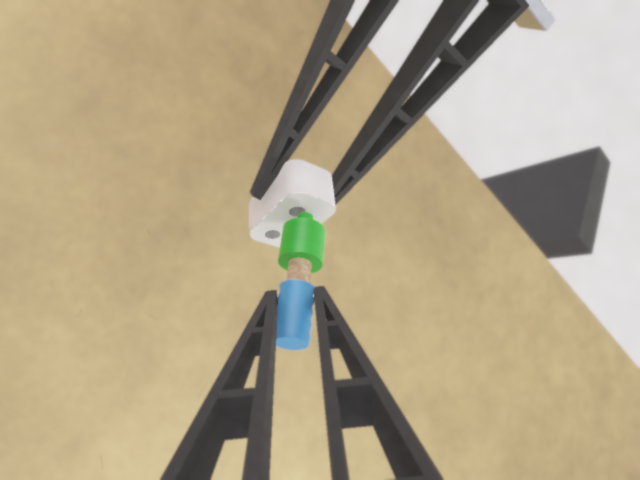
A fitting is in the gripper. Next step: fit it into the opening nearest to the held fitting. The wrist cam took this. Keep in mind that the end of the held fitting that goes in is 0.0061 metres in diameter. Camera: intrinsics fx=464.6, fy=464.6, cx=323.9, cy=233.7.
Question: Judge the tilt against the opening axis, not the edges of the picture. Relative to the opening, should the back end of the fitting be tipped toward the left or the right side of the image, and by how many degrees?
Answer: Toward the right side, 9 degrees
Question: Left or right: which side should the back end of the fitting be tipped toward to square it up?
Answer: Right
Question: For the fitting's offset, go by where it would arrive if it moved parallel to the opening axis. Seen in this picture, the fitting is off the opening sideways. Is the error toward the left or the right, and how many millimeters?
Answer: Toward the right, 3.1 mm
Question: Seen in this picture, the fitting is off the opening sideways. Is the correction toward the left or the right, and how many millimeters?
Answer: Toward the left, 3.1 mm
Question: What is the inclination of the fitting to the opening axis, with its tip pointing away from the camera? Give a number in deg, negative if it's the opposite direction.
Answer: 0
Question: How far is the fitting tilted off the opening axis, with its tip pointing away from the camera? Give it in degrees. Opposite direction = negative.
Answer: 0
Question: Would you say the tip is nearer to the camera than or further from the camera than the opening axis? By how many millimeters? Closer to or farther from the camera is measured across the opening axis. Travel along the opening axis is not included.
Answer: further, 0.2 mm
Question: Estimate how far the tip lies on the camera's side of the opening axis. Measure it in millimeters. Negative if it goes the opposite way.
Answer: -0.2
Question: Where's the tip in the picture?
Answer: (305, 216)
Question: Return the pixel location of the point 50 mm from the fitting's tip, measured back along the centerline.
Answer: (290, 343)
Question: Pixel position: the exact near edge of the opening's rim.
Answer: (296, 206)
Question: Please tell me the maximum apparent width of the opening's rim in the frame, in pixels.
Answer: 17 px
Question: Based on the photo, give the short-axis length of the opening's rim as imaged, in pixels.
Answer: 10 px
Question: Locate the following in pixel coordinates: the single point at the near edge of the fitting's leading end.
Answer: (305, 211)
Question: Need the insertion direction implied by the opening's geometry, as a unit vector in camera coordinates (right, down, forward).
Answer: [-0.09, -0.83, 0.54]
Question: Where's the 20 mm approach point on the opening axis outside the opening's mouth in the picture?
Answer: (300, 256)
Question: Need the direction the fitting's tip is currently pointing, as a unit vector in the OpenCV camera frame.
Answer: [0.07, -0.83, 0.55]
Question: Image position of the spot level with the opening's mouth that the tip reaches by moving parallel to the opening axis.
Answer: (305, 211)
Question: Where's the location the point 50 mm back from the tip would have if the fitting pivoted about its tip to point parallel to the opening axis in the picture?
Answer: (316, 343)
